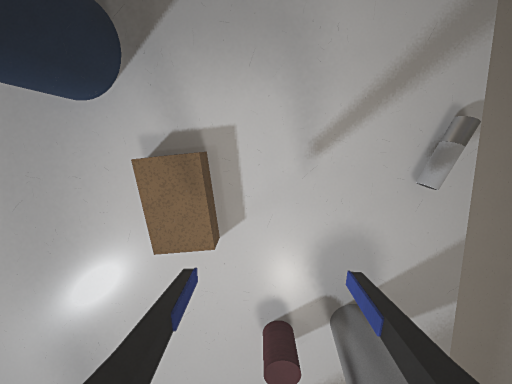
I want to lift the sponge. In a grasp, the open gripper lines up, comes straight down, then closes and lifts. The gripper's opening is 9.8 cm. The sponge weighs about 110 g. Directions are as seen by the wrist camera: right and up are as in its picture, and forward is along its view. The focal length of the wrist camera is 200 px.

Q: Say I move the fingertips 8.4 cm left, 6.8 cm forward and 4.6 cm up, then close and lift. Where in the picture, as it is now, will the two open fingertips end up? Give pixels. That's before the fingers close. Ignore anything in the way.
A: [133, 200] and [231, 202]

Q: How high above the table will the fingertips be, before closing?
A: 0.8 cm

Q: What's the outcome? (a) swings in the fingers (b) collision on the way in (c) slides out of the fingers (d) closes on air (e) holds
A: e

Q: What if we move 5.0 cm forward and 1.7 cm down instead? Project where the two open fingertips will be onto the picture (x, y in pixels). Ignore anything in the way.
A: [213, 270] and [321, 272]

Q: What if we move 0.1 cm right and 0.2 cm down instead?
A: [199, 277] and [347, 280]
